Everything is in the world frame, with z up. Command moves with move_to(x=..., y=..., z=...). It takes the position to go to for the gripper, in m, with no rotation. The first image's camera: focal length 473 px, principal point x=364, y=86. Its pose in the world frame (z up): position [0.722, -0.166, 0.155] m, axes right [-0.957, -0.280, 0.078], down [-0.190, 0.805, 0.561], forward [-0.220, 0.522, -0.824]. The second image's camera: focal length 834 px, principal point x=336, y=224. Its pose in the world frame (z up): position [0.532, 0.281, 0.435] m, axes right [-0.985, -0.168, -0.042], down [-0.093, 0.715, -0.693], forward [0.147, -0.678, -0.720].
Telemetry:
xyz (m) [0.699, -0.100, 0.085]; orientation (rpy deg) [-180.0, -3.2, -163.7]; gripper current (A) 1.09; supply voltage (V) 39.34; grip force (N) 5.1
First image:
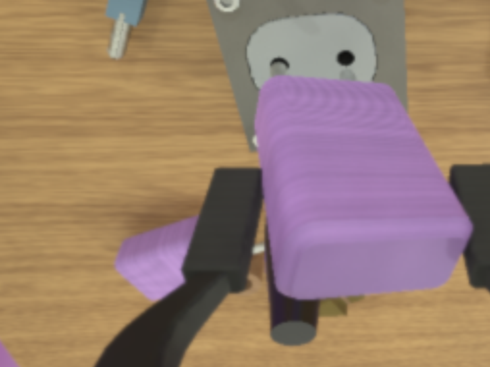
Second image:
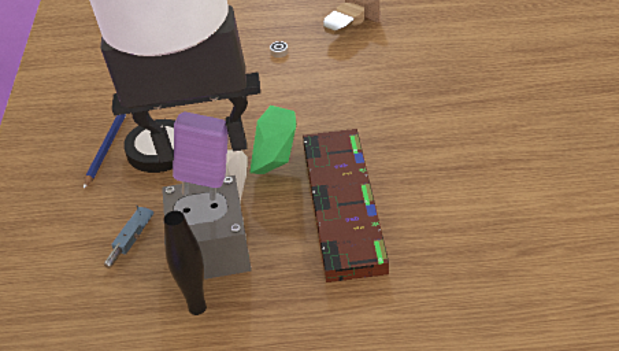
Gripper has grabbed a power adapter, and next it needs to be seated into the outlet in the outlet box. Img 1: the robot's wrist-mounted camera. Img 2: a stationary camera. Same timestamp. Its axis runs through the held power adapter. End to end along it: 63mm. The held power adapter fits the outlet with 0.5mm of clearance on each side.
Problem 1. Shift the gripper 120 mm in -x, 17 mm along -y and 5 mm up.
move_to(x=0.579, y=-0.117, z=0.090)
